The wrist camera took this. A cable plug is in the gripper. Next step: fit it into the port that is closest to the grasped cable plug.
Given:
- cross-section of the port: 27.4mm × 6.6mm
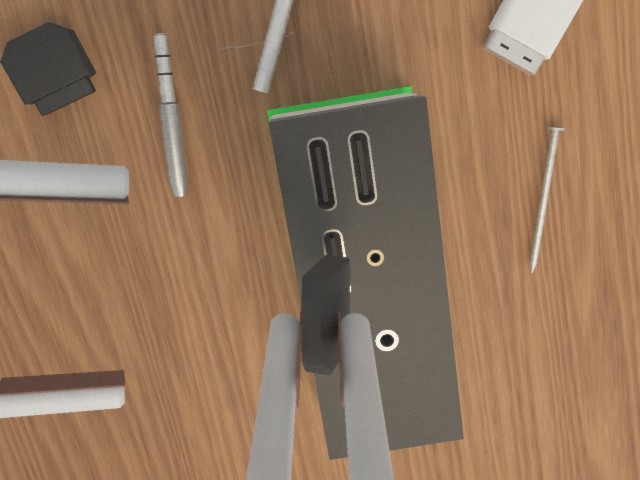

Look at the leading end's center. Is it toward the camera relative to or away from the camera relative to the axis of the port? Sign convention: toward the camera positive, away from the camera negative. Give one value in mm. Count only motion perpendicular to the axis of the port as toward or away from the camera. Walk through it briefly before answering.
Leading end at (341, 294), port at (336, 264)
Gap along the axis ≈ 31.4 mm
Pushed straight in, it lands at (337, 267)
Its miss has a component of 3.6 px away from the camera
Scale that way ≈ 2.36 px/mm
Offset = 3.6 / 2.36 = 1.5 mm
Final answer: -1.5

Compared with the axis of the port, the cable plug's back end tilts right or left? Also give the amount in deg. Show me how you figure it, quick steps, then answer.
Leading end at (341, 294)
30 mm back along its center line: (314, 329)
If it were straight, that would be at (348, 329)
The difference has a component of 33.8 px left
At about 3.28 px/mm, that's 33.8 / 3.28 = 10.3 mm
Its back end leans asin(10.3 / 30) = 20° that way, so its leading end points right
Final answer: Left, 20°

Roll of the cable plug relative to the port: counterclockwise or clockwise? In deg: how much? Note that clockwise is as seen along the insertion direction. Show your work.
Across its leading end, its midline runs from (333, 293) to (350, 295)
Matched to the port, that would run from (333, 295) to (350, 294)
So it's rolled about 9° clockwise
Final answer: Clockwise, 9°

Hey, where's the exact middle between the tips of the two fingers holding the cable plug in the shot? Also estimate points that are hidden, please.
(319, 324)

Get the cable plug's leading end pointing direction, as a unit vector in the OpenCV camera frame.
[0.32, -0.27, 0.91]

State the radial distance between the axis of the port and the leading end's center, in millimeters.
1.5 mm
